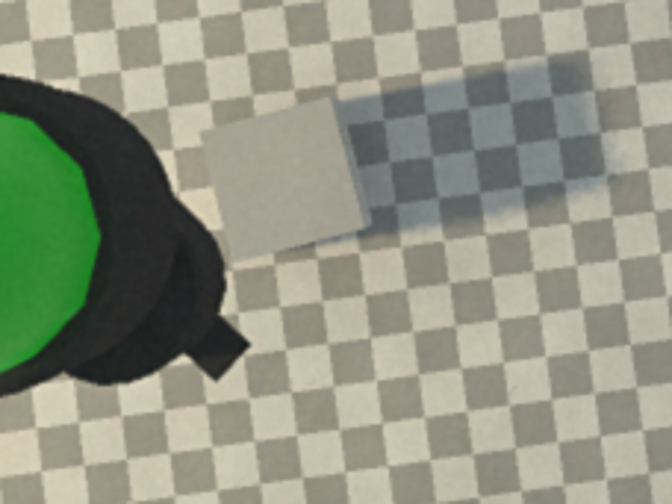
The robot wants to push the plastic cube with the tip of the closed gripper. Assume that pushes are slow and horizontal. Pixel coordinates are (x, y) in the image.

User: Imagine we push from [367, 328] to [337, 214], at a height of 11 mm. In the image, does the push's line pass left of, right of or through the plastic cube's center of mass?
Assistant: Right of it

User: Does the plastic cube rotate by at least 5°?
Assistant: Yes
